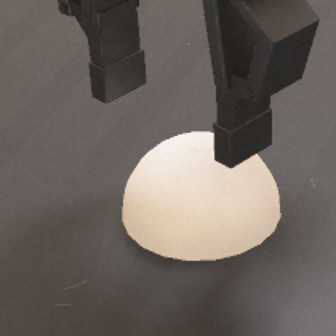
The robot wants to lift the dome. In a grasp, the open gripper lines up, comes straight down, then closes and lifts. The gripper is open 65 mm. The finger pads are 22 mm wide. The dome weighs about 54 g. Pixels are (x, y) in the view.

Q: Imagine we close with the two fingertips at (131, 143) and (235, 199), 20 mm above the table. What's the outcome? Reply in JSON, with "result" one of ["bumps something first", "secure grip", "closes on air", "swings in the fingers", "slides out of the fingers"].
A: {"result": "bumps something first"}
